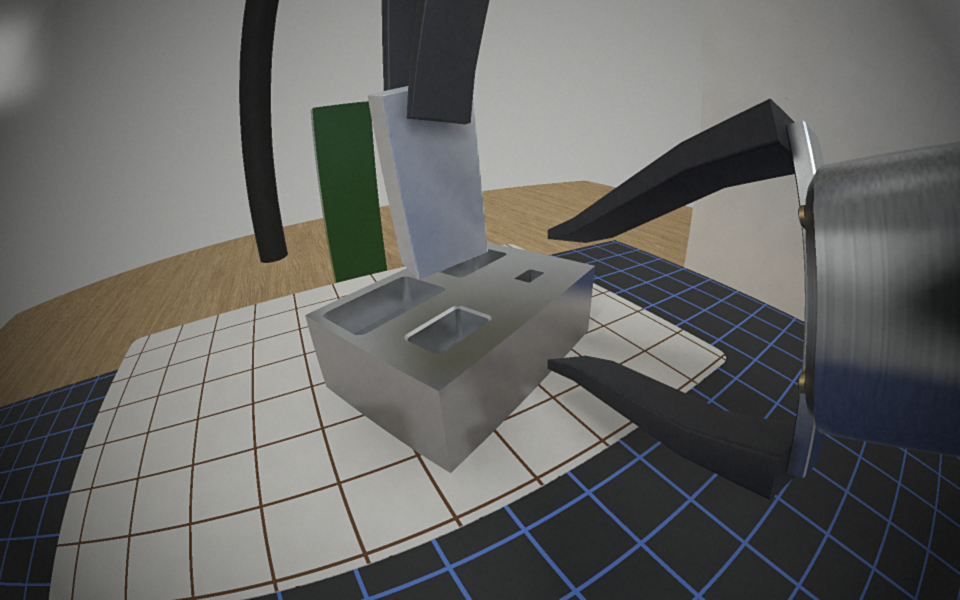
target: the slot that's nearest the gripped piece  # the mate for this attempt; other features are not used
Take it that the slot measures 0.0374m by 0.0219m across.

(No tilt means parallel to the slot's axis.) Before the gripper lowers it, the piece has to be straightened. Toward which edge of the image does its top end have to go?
Right
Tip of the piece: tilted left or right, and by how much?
Right by 4.7°
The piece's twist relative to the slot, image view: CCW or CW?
CW
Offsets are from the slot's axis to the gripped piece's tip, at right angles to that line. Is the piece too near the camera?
No
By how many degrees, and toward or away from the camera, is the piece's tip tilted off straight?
10.4 degrees, away from the camera.
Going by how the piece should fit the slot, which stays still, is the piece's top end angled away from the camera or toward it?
The top end is angled 10.4 degrees toward the camera.
